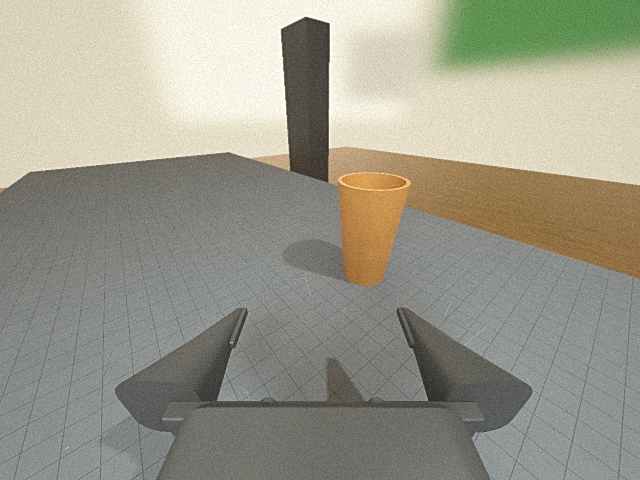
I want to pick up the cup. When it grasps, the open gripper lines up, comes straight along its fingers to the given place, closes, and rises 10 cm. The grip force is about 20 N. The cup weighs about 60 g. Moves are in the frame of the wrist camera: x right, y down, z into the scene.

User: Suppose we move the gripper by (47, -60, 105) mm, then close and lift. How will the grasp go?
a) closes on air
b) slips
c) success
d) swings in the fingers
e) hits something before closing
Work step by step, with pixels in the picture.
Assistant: Open fingertips: (327, 219) and (408, 218)
Their height above the table: 67 mm
Way in: clear.
The fingers overlap it by 30 mm from their tips.
Width at the pads: 57 mm
Once gripped, the pads press on it about 5° from head-on.
Weight: about 60 g
Center of mass: (367, 232)
The pads can hold that.
Answer: c

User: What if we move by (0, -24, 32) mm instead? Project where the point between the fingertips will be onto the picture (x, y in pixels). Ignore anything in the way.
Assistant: (321, 261)

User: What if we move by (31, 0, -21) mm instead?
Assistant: (390, 324)

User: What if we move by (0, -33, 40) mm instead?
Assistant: (321, 247)

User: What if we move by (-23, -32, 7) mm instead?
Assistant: (282, 251)

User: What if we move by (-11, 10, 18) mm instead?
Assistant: (303, 317)

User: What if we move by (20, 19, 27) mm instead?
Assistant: (352, 325)

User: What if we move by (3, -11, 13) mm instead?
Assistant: (327, 285)

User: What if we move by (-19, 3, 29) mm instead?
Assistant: (294, 300)
